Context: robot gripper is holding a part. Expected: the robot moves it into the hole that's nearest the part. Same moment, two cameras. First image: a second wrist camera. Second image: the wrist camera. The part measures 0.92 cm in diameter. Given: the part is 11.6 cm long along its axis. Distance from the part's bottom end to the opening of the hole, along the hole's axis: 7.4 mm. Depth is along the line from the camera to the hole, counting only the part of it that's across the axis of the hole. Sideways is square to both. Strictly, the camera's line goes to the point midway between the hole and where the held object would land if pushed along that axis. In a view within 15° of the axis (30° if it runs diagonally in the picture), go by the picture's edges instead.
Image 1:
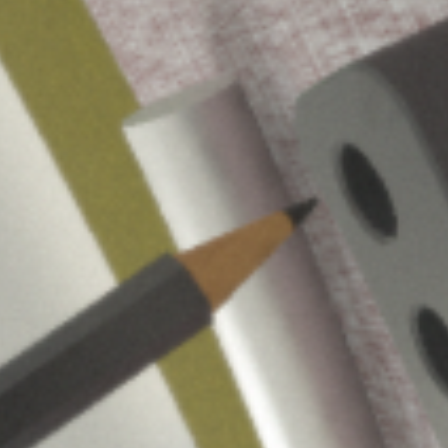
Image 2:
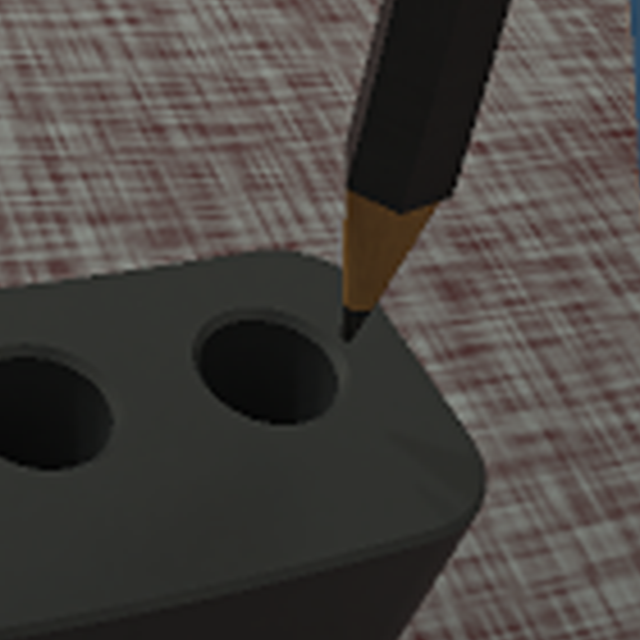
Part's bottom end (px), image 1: [317, 200]
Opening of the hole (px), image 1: [364, 193]
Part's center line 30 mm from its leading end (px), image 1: [99, 349]
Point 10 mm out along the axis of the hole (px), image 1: [293, 229]
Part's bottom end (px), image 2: [347, 337]
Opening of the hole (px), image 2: [271, 365]
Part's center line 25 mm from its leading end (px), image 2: [419, 95]
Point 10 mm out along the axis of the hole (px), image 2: [311, 279]
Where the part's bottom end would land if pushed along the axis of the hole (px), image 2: [316, 400]
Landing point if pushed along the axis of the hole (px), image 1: [371, 173]
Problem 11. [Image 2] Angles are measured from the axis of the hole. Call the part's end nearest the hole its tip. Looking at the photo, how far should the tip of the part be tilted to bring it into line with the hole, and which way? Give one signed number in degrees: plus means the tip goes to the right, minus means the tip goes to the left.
-6°
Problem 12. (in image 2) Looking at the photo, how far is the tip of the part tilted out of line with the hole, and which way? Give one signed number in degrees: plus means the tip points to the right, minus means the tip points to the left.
6°
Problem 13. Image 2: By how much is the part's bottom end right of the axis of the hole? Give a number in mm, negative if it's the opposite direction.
4.6
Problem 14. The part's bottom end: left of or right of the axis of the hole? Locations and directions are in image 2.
Right
